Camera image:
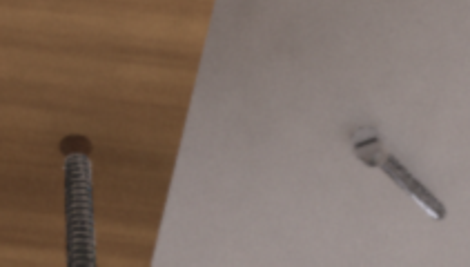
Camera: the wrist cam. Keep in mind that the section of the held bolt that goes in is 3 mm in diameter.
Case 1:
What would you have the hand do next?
It's lined up and straight, so slide it straight in.
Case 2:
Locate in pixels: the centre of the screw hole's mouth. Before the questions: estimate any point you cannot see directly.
[75, 146]
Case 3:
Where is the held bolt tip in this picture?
[77, 161]
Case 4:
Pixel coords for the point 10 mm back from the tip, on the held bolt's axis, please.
[80, 249]
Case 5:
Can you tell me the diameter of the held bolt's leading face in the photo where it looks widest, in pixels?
26 px
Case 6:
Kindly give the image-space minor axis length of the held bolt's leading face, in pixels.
19 px
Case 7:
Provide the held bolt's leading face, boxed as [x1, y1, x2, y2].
[64, 151, 90, 170]
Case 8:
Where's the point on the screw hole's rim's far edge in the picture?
[76, 159]
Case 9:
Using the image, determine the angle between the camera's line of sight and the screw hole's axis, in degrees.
50°
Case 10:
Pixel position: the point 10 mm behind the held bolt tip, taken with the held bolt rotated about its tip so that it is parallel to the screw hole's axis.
[80, 249]
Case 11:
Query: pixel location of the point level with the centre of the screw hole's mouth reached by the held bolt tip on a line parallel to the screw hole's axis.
[76, 144]
